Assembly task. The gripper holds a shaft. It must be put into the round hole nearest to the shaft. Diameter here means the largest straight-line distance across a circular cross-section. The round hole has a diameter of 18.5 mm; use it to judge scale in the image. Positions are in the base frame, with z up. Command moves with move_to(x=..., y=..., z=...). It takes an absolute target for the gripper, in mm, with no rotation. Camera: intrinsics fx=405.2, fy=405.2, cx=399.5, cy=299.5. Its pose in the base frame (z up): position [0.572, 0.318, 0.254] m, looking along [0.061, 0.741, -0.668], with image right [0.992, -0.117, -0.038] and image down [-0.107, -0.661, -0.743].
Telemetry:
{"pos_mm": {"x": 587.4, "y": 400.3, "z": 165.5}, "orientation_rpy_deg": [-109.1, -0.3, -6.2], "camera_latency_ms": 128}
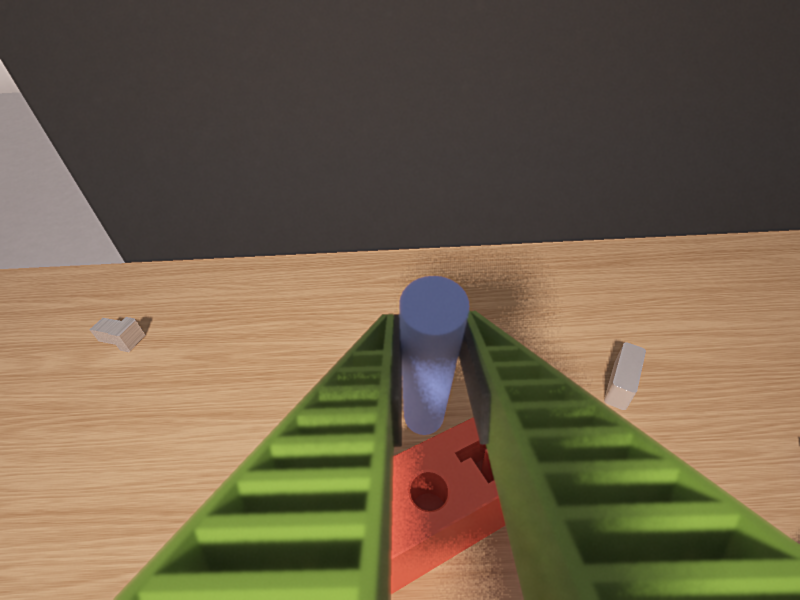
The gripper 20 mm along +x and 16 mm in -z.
move_to(x=607.4, y=400.3, z=149.5)
